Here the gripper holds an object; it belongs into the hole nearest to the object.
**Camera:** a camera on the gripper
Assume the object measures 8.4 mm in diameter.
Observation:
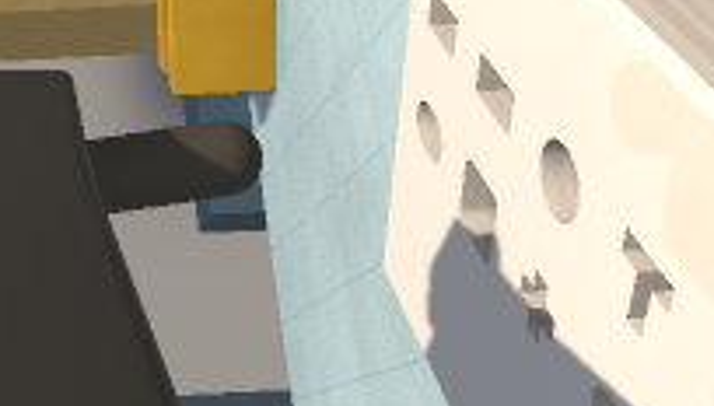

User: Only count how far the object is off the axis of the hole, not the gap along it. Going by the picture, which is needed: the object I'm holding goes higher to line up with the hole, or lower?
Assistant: lower

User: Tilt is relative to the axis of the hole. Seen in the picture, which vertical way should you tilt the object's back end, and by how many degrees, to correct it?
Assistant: Up, 5°

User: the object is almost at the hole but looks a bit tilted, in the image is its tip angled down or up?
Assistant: its tip is angled up.

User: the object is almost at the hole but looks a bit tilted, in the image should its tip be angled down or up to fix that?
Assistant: its tip should be angled down.

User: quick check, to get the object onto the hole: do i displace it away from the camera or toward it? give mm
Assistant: toward the camera, 3.6 mm

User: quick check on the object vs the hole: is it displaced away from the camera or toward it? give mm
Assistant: away from the camera, 3.6 mm

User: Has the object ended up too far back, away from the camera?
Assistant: Yes
